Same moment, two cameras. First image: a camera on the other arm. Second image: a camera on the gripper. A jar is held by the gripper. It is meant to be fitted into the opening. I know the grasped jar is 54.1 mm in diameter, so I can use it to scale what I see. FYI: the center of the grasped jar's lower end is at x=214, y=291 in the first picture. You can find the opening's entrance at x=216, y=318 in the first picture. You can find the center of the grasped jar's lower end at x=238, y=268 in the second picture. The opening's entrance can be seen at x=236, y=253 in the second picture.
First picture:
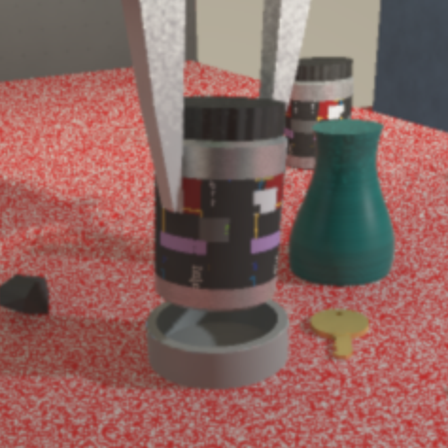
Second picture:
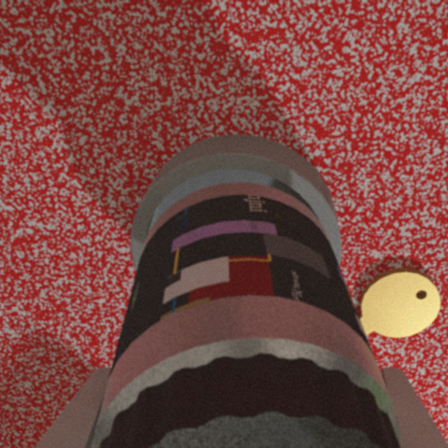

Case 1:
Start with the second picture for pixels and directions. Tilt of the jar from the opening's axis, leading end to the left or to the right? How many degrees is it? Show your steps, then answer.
Leading end at x=238, y=268
50 mm back along its center line: x=245, y=394
If it were straight, that would be at x=219, y=395
The difference has a component of 25.8 px to the right
At about 4.94 px/mm, that's 25.8 / 4.94 = 5.2 mm
Its tail end leans asin(5.2 / 50) = 6° that way, so its leading end points to the left
So: Left, 6°

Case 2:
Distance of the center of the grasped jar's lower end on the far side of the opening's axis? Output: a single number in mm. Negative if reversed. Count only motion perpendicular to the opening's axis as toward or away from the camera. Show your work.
The second picture: leading end at x=238, y=268, opening at x=236, y=253
The first picture: leading end at x=214, y=291, opening at x=216, y=318
Let g be the gap along the axis, d the offset away from the second picture's camera, and s the offset to the right in the second picture
s ≈ 1.2 mm
In the second picture it looks 3.9 mm out along the axis: 0.5 g + 0.87 d - 0.01 s = 3.9
In the first picture it looks 11.9 mm out along the axis: 0.9 g - 0.34 d + 0.28 s = 11.9
Solving: g = 12.0 mm, d = -2.4 mm
So: -2.4

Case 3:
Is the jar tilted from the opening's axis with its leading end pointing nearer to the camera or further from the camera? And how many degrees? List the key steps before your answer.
Leading end at x=238, y=268
50 mm back along its center line: x=245, y=394
If it were straight, that would be at x=219, y=395
The difference has a component of 3.5 px nearer to the camera
At about 3.73 px/mm, that's 3.5 / 3.73 = 0.9 mm
Its tail end leans asin(0.9 / 50) = 1° that way, so its leading end points further from the camera
So: Further, 1°
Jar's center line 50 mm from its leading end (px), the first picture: x=218, y=178
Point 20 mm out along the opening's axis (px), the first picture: x=215, y=277
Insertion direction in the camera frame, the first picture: [0.06, 0.87, 0.49]
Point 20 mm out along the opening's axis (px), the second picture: x=230, y=289
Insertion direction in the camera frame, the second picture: [0.00, -0.44, 0.90]
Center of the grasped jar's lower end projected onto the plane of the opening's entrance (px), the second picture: x=241, y=247
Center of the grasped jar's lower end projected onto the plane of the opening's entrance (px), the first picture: x=215, y=315

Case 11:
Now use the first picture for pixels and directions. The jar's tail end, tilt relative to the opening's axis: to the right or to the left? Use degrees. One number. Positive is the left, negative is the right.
-4

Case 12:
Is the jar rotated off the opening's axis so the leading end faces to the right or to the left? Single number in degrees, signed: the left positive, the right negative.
+4
